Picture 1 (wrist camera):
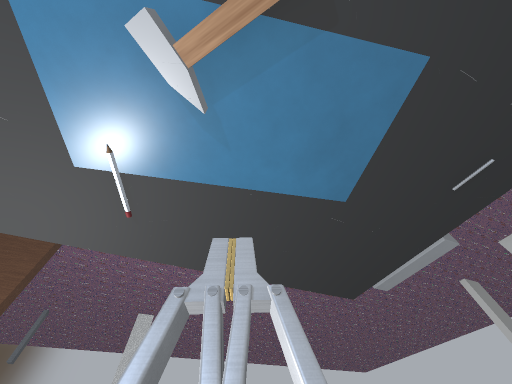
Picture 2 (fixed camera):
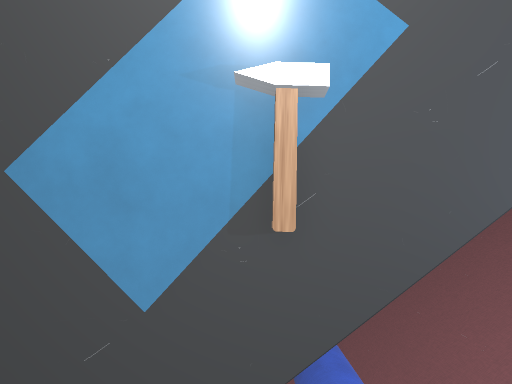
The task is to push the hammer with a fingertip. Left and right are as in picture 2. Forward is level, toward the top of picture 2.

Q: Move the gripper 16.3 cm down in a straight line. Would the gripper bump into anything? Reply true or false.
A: false
